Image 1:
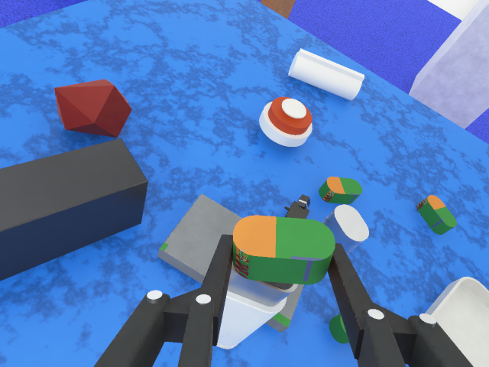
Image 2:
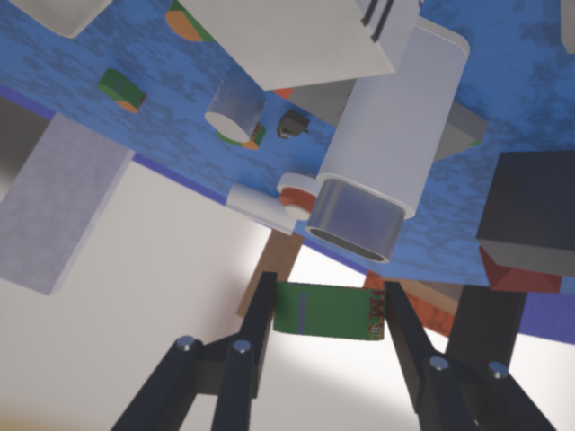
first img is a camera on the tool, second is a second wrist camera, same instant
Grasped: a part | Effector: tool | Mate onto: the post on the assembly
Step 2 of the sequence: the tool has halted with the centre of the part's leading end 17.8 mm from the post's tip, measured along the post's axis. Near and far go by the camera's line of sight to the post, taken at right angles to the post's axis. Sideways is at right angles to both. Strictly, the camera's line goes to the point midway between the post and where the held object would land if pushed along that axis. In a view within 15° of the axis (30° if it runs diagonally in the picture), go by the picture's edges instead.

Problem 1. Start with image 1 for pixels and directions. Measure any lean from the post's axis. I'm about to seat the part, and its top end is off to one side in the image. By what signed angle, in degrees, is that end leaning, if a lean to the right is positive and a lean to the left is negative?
-18.7°
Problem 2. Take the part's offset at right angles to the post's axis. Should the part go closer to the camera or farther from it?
Farther
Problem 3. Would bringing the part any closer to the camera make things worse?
Yes
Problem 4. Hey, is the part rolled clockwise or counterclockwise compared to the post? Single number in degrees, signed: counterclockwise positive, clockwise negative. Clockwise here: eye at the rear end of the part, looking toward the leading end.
+8.7
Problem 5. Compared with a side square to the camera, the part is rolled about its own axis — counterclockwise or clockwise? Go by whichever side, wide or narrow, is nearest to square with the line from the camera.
counterclockwise
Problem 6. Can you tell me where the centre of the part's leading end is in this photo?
(279,261)
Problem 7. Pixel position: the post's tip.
(264,268)
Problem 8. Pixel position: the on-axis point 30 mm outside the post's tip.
(289,240)
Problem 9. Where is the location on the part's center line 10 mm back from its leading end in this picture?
(281,248)
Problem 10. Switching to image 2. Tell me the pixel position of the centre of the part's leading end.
(330,285)
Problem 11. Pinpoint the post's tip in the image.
(346,245)
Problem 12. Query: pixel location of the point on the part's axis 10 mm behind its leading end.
(328,312)
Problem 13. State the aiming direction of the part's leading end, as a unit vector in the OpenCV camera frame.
[0.08, -0.99, 0.14]
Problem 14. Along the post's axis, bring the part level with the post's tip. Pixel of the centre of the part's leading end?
(346,242)
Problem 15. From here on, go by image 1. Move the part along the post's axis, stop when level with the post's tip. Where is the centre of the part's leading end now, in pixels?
(265,277)
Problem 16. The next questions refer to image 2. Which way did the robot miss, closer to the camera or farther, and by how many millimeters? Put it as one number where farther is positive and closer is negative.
-4 mm
